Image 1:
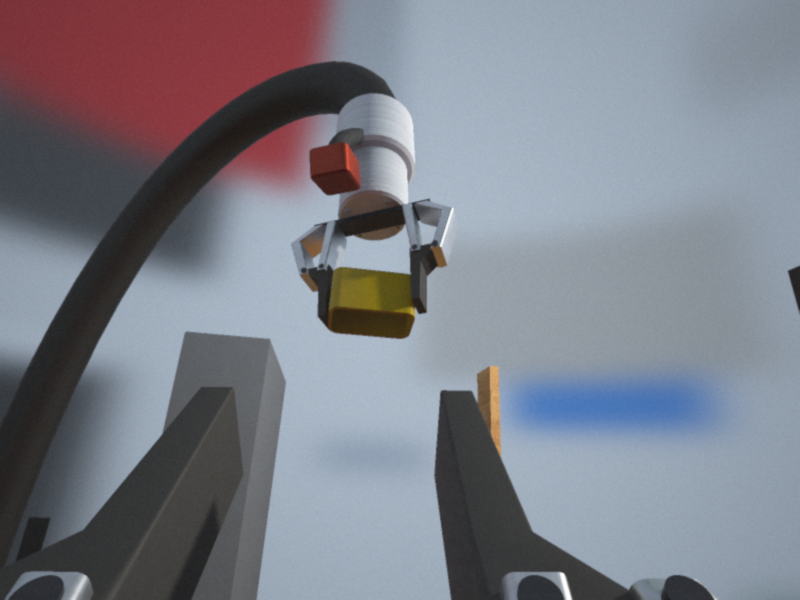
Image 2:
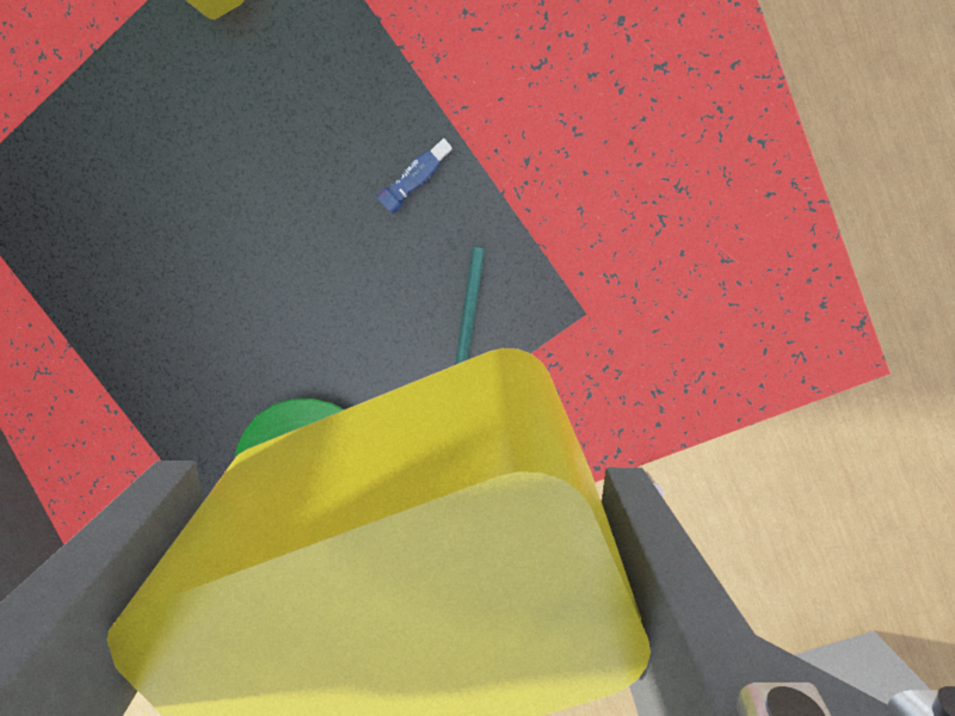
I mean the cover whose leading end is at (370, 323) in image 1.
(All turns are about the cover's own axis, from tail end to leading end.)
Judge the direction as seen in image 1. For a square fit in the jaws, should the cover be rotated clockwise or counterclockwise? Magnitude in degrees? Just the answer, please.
Counterclockwise, 25.5°
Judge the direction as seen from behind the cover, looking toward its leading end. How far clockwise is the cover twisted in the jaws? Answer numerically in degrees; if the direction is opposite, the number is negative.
-25.5
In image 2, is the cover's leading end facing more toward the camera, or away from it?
Away
